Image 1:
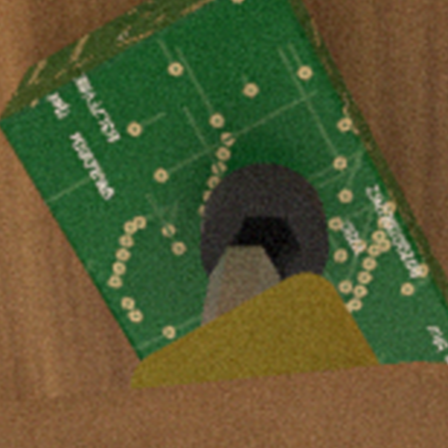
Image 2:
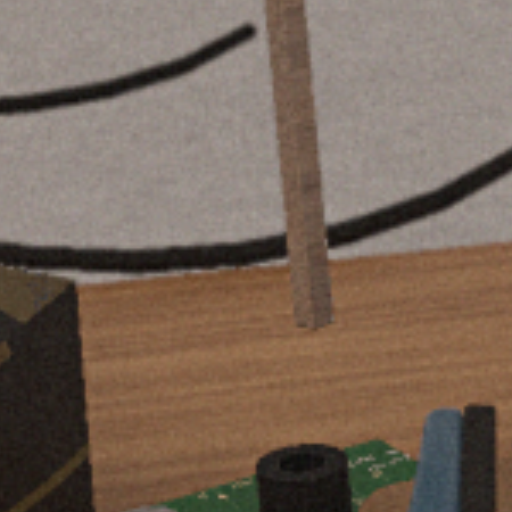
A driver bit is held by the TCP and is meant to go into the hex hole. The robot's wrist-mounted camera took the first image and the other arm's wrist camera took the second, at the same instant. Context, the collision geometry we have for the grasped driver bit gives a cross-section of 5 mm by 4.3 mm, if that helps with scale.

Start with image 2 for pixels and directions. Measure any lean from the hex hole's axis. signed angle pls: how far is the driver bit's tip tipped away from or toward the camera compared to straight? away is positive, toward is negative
-2.6°
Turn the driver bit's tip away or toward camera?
away
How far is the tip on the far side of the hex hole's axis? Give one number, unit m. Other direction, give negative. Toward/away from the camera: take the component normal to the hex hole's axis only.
0.002
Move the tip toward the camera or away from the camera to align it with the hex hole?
toward
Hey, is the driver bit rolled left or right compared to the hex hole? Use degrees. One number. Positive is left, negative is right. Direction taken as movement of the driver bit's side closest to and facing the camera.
-1.6
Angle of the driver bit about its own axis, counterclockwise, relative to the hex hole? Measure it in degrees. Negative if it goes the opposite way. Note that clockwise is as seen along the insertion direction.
1.6
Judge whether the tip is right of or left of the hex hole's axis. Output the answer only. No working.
right
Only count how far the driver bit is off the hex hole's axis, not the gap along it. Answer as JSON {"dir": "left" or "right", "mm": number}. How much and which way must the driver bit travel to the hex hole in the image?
{"dir": "left", "mm": 3}
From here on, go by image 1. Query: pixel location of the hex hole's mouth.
(264, 247)
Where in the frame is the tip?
(244, 275)
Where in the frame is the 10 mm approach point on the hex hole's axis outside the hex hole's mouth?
(266, 286)
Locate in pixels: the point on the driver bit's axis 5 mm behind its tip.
(241, 297)
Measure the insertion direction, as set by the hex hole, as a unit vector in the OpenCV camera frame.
[0.07, -0.41, 0.91]
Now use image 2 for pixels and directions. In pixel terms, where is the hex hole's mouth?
(301, 462)
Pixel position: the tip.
(314, 323)
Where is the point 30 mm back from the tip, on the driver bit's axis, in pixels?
(290, 60)
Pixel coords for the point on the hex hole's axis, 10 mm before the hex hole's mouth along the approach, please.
(293, 380)
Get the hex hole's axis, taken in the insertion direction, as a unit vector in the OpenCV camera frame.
[0.06, 0.95, 0.32]
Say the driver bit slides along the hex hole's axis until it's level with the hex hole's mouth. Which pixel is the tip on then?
(326, 454)
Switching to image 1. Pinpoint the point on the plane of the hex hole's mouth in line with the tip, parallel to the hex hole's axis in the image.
(244, 213)
